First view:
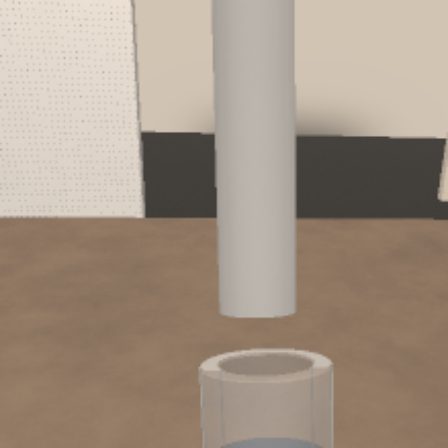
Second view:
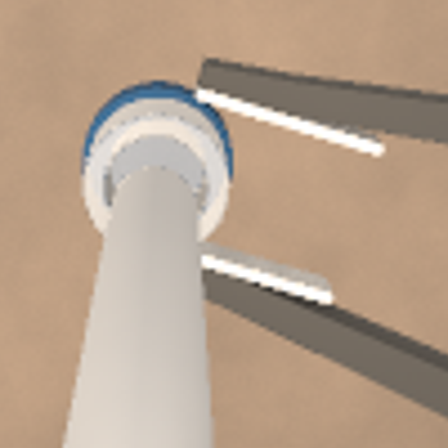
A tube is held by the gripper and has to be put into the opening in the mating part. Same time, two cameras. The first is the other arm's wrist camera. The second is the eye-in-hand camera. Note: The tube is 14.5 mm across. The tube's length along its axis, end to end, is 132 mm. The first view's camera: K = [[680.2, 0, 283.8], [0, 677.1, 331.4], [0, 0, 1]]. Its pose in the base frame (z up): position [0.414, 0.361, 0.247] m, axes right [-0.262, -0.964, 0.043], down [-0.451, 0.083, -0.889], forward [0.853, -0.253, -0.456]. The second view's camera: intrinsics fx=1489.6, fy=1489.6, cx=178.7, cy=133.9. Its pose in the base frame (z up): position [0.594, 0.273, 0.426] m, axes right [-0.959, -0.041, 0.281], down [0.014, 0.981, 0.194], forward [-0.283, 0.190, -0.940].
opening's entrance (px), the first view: (266, 363)
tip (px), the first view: (257, 311)
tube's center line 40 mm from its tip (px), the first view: (254, 90)
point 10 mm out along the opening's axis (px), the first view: (264, 312)
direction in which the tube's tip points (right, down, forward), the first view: [0.01, 0.98, 0.19]
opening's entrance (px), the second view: (156, 187)
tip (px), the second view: (154, 208)
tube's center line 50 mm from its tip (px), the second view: (149, 287)
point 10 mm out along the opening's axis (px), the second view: (155, 200)
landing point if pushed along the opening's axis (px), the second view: (155, 194)
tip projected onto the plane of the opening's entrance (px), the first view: (259, 363)
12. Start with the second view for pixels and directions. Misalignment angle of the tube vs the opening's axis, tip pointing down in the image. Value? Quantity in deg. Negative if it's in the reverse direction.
1
